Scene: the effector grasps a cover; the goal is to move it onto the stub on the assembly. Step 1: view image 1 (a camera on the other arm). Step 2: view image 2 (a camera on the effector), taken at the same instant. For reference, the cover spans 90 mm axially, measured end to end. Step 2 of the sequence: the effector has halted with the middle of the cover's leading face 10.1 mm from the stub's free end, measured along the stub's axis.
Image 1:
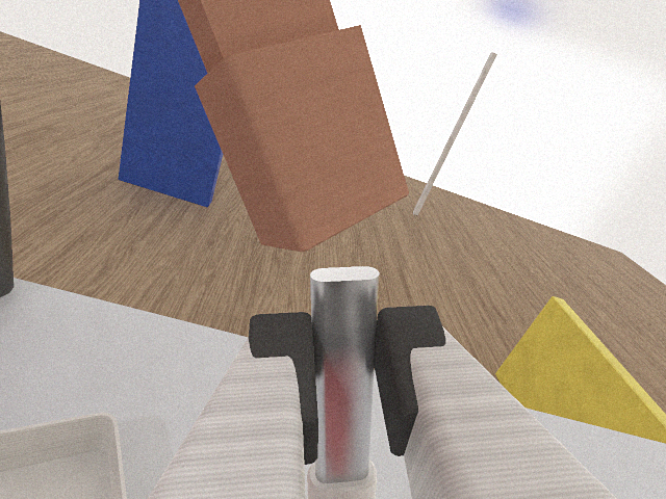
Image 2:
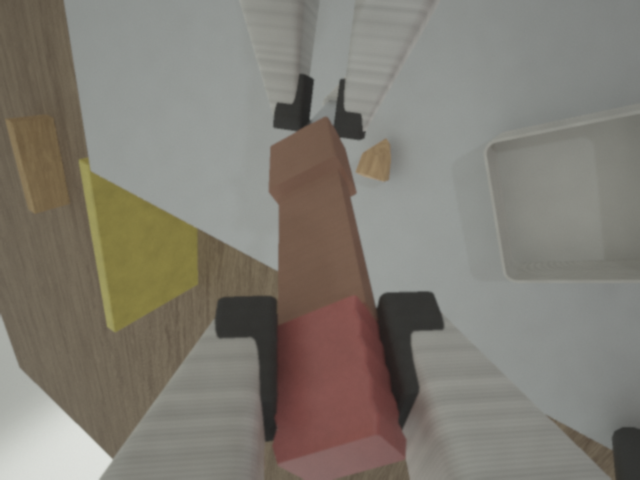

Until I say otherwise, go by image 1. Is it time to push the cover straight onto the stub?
Not yet. Swing the cover's tail end 19° right and 6° closer to the camera, pivoting on its leading end. Roll it 31° clockwise, as seen from its tail end. Move the cover 1.6 mm right and 1.9 mm farther from the camera. Then slide it straight on.
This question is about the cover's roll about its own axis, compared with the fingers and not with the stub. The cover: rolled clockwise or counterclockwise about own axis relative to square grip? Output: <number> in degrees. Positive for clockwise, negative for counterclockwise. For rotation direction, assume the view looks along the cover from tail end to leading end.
-31
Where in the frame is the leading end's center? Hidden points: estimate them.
(335, 220)
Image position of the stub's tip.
(344, 273)
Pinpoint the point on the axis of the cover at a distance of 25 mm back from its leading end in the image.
(273, 46)
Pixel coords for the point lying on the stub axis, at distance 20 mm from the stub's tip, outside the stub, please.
(346, 151)
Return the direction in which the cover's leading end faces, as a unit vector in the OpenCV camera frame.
[0.32, 0.90, 0.30]
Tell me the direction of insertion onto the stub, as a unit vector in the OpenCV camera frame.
[0.00, 0.91, 0.41]
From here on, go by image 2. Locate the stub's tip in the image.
(310, 142)
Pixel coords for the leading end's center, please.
(308, 148)
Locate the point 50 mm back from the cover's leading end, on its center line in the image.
(320, 261)
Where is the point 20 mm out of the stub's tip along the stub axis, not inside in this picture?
(293, 164)
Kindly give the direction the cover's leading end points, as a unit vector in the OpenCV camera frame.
[-0.08, -0.66, 0.75]
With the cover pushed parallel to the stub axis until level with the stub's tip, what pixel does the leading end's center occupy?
(316, 137)
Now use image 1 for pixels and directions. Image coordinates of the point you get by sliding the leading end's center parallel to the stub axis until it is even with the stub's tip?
(334, 279)
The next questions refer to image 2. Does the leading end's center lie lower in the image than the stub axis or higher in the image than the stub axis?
higher
